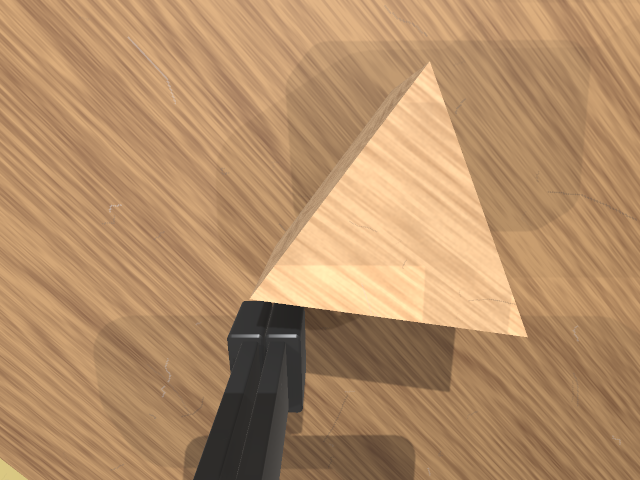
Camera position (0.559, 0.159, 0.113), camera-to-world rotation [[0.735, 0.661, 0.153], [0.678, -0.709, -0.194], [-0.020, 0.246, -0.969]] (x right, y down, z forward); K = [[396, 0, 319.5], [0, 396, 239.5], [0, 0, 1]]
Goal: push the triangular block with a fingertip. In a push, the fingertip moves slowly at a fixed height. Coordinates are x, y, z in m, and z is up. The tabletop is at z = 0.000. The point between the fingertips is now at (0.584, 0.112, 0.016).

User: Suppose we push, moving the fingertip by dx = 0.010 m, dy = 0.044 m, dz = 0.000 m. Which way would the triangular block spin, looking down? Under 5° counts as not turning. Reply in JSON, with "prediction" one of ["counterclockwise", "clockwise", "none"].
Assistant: {"prediction": "counterclockwise"}
